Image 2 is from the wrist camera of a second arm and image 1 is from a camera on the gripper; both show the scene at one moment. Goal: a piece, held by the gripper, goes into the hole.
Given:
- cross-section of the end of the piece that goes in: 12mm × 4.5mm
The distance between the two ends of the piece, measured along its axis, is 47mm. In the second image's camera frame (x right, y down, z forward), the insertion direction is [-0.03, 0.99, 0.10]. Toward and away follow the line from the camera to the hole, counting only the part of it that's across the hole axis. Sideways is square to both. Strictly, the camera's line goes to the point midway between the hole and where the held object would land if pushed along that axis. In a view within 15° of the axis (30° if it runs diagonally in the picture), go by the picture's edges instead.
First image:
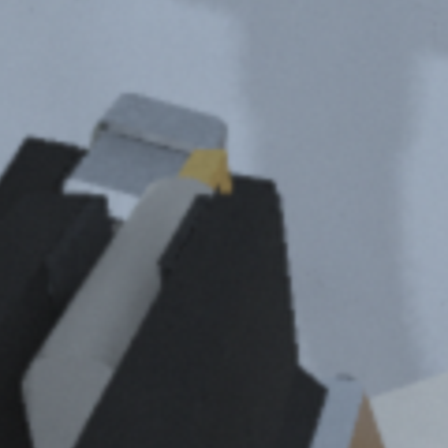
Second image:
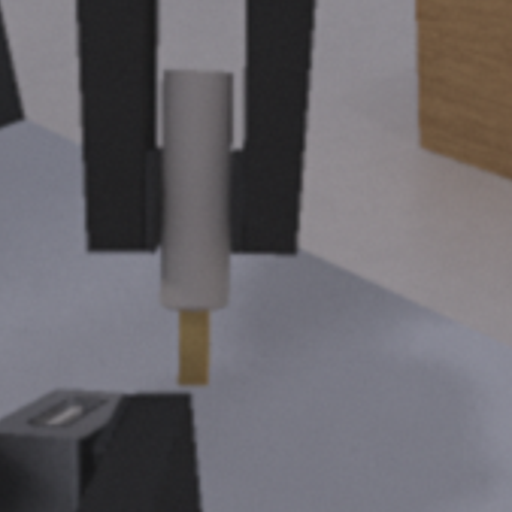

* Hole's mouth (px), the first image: (106, 257)
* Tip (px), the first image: (215, 188)
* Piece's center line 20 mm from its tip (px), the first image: (168, 273)
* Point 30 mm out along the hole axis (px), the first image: (13, 402)
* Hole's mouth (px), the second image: (68, 411)
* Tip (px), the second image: (194, 377)
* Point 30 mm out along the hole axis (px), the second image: (68, 202)
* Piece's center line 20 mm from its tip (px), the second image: (196, 250)
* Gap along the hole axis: 1.6 mm
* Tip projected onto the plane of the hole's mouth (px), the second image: (194, 387)
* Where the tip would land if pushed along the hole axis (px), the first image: (218, 182)

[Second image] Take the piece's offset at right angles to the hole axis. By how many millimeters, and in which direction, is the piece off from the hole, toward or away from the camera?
10.4 mm away from the camera

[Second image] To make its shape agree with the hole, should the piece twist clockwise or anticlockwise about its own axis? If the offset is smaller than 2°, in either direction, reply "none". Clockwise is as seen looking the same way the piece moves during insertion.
Clockwise

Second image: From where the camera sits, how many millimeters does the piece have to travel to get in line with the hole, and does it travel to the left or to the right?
18.1 mm, to the left
